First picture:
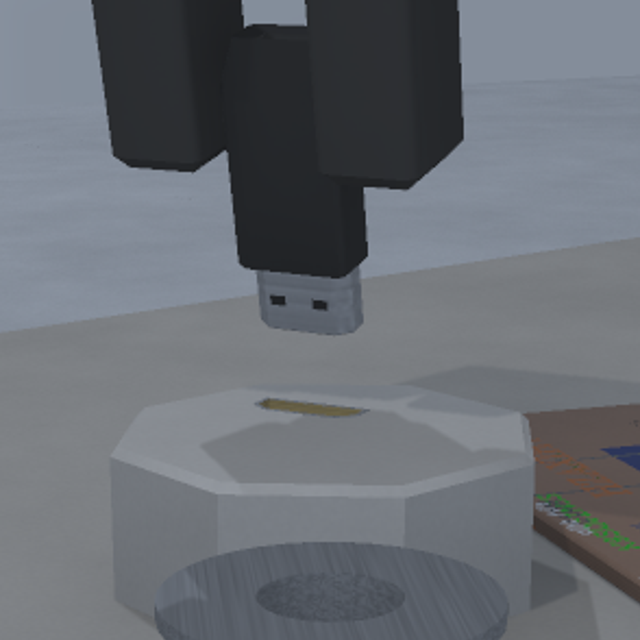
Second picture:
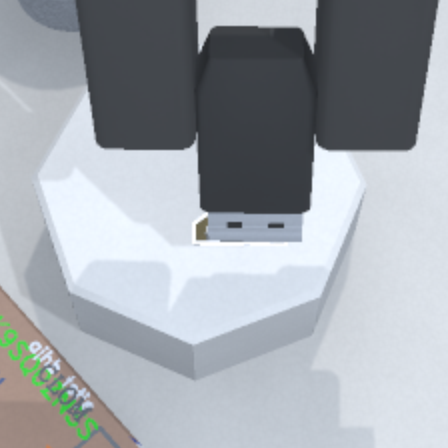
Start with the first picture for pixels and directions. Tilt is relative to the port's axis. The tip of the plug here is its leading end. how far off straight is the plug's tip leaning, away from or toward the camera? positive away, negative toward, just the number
+12.4°
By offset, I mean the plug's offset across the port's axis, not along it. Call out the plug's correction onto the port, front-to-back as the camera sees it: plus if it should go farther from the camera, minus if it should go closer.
-5 mm
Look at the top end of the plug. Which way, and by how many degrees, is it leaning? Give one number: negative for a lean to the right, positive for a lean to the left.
+4.5°
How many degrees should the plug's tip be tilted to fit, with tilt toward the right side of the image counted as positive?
-4.5°
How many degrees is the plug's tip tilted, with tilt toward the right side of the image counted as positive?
4.5°
